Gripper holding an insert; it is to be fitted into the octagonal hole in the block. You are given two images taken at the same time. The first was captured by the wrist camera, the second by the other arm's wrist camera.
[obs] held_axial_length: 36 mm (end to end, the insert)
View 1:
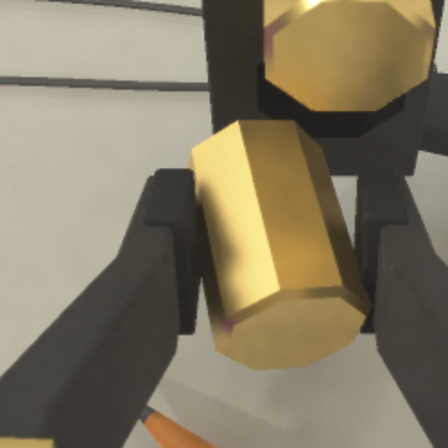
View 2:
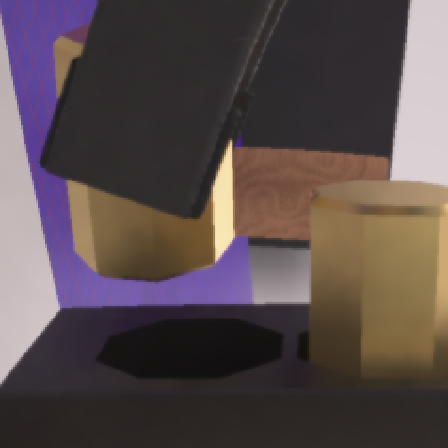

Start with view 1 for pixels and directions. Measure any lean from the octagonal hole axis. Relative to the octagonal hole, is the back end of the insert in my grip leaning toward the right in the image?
Yes
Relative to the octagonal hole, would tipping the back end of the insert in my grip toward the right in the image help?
No
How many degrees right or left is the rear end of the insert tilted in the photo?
12° right.
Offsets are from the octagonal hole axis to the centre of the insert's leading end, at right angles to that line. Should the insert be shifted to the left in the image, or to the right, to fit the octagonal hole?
It should be shifted to the right.
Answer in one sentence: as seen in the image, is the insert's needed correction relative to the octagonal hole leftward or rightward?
Its needed correction is rightward.
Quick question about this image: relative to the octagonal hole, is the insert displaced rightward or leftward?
It's displaced leftward.
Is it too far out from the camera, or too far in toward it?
Too far out from the camera, 6.8 mm.
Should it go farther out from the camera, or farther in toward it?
Farther in toward the camera, 6.8 mm.
